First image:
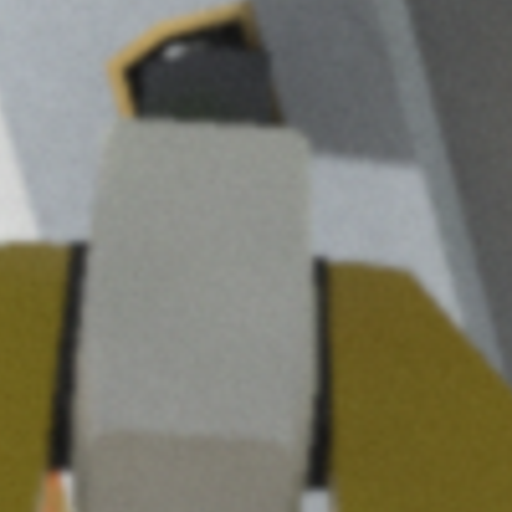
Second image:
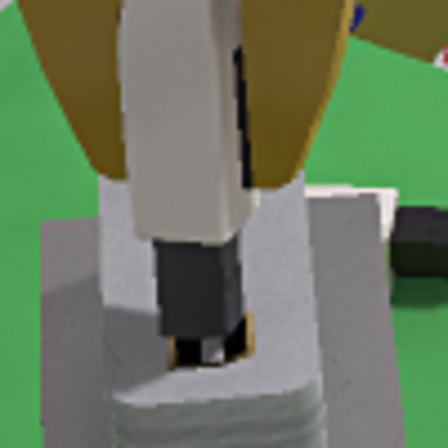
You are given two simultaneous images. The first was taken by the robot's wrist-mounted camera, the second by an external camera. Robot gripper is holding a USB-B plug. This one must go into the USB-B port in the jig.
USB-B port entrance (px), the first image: [196, 99]
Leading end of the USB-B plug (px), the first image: [204, 106]
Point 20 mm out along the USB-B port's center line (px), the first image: [161, 181]
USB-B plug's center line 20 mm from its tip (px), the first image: [197, 291]
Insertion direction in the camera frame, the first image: [0.14, -0.23, 0.96]
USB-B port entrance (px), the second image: [211, 337]
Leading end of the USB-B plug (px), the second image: [204, 326]
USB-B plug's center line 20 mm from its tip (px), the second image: [191, 153]
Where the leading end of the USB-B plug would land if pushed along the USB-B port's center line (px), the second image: [205, 336]
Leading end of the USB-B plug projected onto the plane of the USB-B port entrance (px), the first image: [207, 100]
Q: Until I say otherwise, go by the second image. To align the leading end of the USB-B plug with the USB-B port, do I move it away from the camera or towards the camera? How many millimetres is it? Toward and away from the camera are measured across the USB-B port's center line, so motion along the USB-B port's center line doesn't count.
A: 0.2 mm towards
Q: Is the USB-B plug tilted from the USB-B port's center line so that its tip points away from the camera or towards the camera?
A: Towards
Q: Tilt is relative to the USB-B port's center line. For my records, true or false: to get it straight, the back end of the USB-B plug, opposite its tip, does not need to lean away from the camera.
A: True
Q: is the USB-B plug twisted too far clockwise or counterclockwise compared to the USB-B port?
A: clockwise
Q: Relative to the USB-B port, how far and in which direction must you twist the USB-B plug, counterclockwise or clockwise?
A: Twist it 20° counterclockwise.
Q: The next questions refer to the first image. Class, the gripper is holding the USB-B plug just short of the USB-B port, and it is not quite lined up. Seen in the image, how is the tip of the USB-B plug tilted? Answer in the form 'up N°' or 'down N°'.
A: up 16°
